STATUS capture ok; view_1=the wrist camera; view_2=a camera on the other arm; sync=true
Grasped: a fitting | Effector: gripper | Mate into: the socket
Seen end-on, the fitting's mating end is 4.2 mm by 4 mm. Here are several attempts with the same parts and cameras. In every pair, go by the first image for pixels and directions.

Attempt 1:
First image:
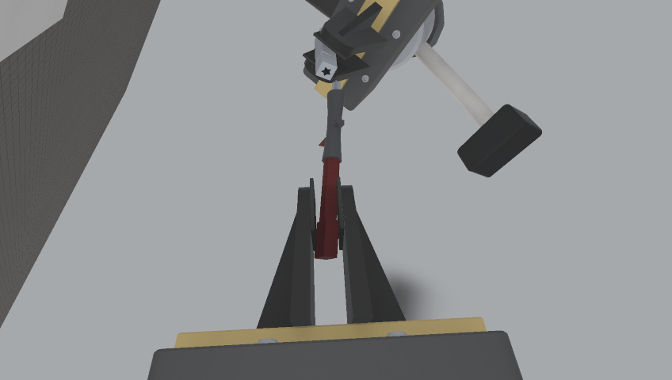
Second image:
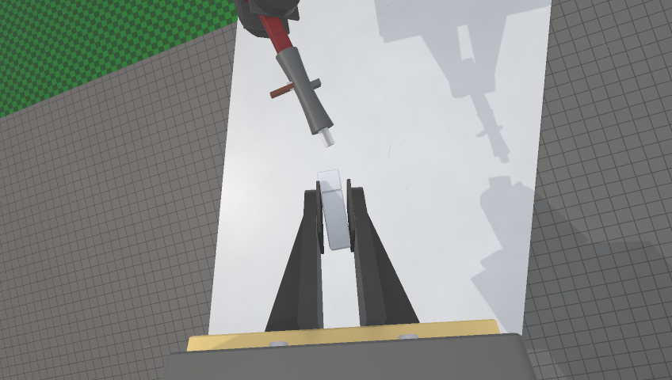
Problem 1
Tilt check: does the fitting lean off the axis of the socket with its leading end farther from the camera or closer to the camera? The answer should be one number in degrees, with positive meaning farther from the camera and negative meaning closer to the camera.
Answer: -14
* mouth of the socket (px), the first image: [326, 71]

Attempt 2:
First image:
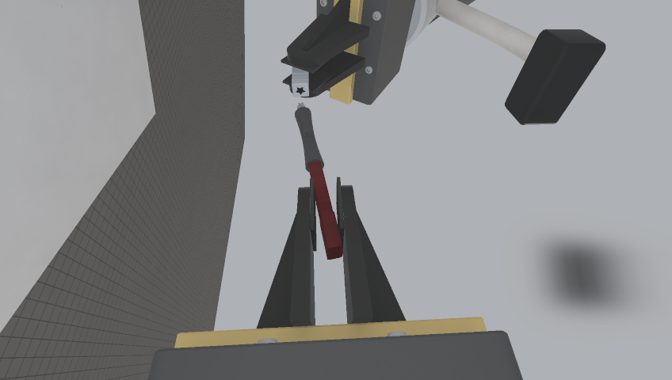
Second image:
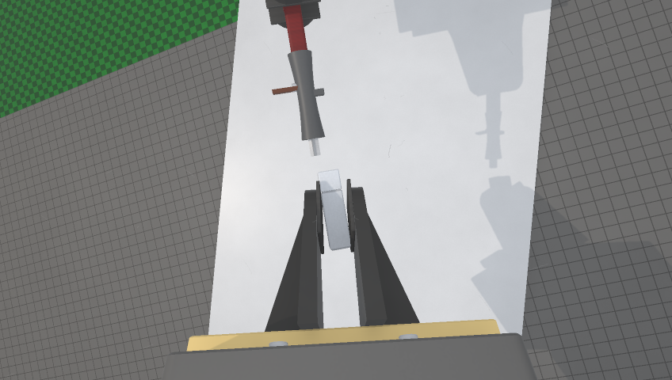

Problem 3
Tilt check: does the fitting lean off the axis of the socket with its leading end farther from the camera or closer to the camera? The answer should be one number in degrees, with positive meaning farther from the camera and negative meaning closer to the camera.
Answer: 1
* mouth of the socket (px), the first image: [300, 90]

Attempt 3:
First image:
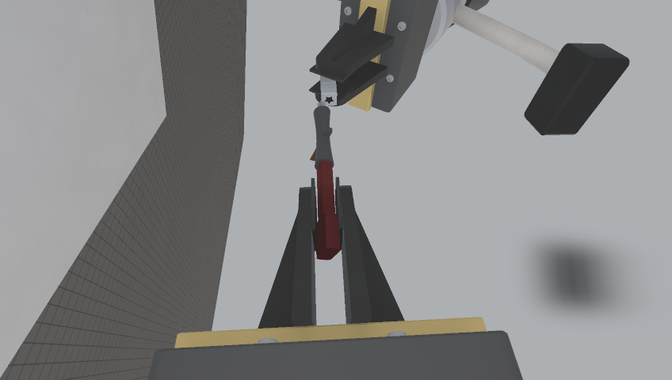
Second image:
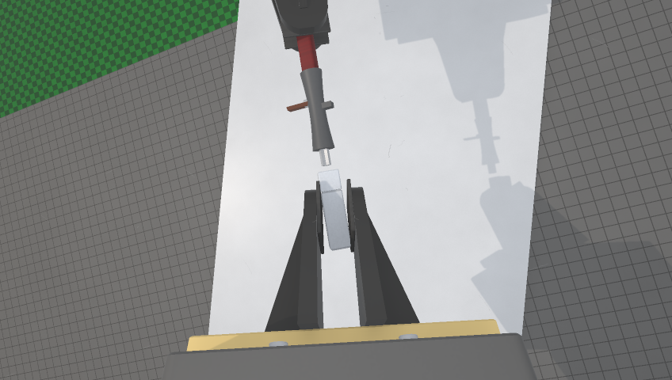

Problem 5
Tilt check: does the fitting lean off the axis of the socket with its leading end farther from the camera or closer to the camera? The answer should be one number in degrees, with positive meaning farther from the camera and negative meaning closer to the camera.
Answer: 0
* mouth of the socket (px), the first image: [329, 99]

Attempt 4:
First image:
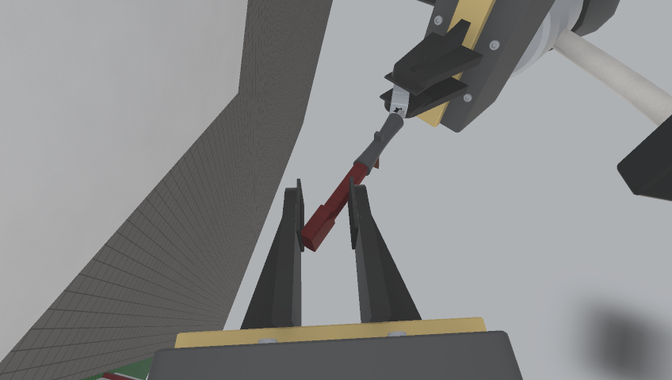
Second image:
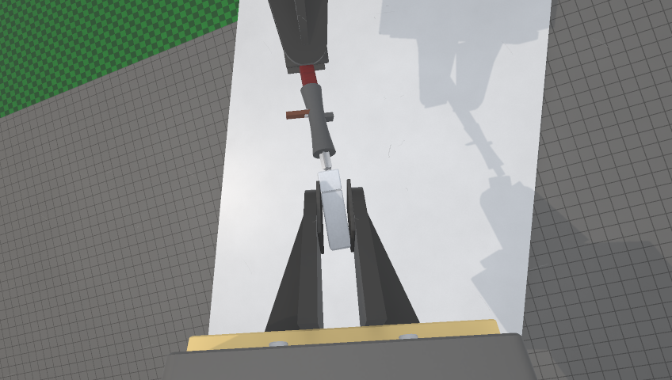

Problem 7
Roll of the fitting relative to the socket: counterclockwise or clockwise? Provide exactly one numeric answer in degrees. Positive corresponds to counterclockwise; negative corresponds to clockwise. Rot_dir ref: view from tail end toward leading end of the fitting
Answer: 6
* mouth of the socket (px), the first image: [398, 110]

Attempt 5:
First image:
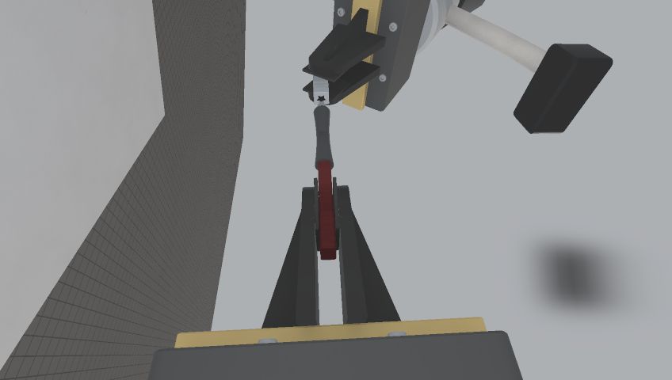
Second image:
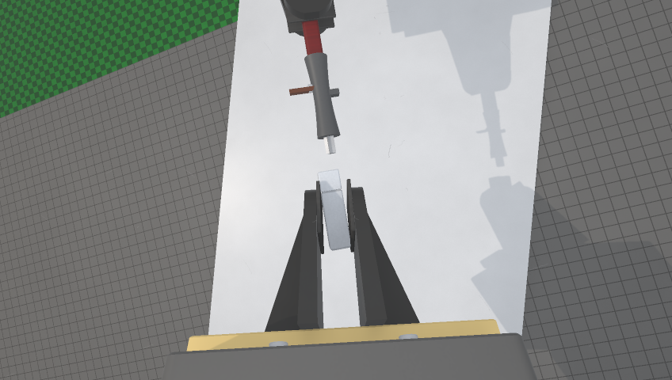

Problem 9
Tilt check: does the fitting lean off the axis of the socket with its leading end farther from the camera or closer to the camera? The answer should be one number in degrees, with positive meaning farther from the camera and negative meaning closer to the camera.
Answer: 0
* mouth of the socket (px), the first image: [321, 98]

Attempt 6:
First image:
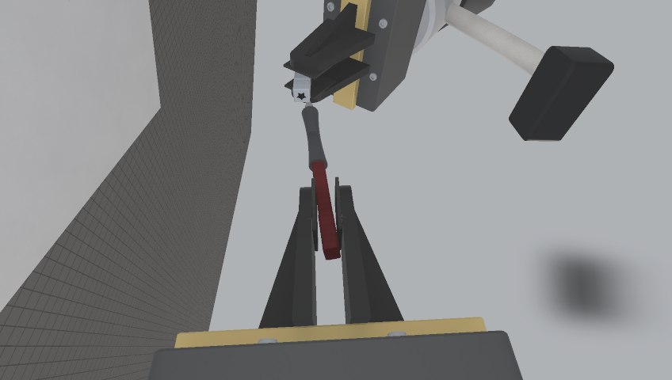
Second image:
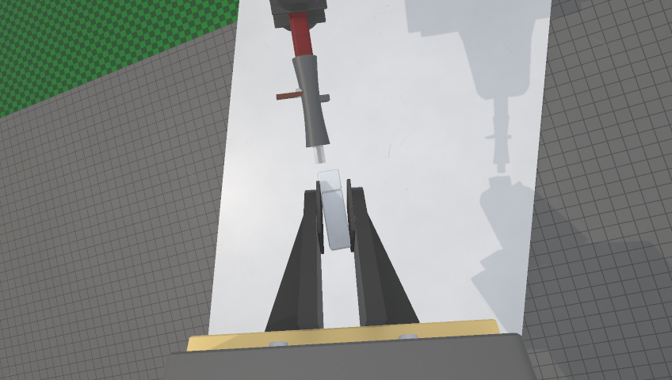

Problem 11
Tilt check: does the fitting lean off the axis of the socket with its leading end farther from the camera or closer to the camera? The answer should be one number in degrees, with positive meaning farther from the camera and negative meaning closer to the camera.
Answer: 1
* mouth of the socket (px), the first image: [301, 96]
